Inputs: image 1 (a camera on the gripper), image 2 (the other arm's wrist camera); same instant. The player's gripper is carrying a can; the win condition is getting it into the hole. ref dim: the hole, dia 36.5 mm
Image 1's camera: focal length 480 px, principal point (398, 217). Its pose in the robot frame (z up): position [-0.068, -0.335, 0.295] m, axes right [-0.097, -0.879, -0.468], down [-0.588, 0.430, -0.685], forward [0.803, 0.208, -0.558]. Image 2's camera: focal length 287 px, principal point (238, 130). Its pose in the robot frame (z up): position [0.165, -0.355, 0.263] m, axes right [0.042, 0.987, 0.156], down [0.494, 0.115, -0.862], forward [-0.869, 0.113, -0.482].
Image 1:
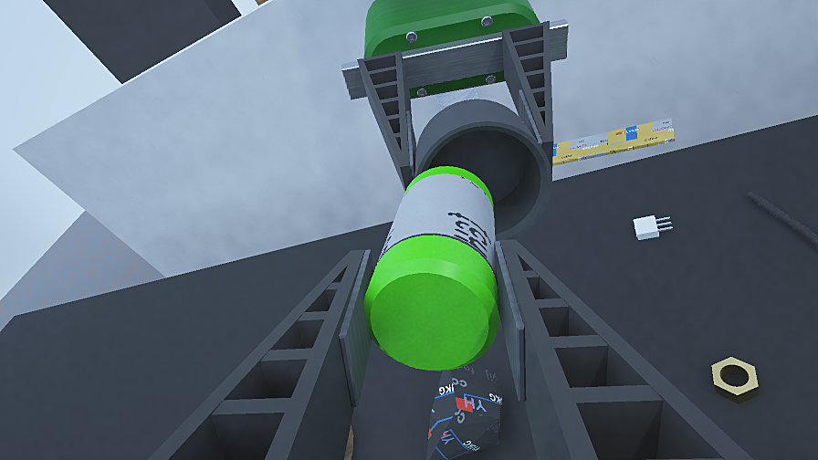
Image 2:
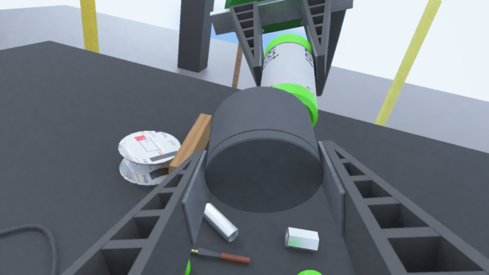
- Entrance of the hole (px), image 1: (482, 188)
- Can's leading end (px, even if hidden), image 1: (447, 206)
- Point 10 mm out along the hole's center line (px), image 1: (486, 201)
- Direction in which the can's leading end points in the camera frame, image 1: [0.16, -0.42, 0.89]
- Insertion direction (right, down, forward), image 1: [0.04, -0.45, 0.89]
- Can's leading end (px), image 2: (286, 119)
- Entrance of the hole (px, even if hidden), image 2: (261, 127)
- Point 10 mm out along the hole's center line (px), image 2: (260, 113)
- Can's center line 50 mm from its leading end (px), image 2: (288, 61)
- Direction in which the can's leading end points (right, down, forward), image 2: [-0.13, 0.70, -0.70]
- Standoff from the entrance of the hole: 5.9 mm
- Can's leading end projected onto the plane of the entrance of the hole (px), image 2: (288, 128)
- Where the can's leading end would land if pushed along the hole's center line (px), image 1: (446, 199)
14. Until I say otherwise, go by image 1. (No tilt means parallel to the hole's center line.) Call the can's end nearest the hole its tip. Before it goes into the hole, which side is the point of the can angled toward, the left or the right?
It's angled toward the right.
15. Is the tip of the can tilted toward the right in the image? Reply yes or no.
yes
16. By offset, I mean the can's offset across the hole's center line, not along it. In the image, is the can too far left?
Yes
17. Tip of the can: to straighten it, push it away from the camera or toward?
Toward
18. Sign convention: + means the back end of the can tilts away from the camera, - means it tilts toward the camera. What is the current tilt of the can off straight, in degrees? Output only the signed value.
-3
